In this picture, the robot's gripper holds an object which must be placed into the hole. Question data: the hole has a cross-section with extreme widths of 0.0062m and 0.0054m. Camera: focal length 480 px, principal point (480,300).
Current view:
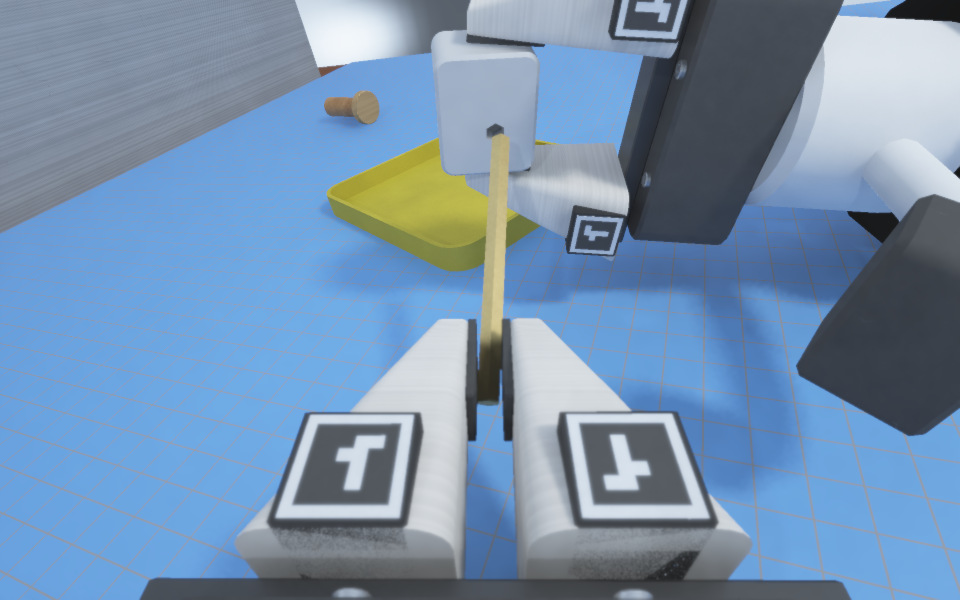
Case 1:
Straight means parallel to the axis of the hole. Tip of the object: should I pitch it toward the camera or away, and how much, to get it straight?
Away, 17.3°

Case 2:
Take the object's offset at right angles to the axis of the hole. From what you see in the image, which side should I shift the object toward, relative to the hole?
The left

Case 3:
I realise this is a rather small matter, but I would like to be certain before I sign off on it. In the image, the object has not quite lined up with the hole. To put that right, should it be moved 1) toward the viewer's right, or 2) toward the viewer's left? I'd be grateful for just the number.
2

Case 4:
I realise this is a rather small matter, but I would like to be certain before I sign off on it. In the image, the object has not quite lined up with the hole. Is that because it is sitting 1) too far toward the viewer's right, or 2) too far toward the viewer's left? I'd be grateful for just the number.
1

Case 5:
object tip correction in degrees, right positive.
-14.2

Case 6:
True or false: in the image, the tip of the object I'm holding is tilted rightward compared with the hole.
True

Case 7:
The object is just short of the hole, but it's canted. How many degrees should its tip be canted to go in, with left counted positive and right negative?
+14.2°

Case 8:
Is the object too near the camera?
Yes
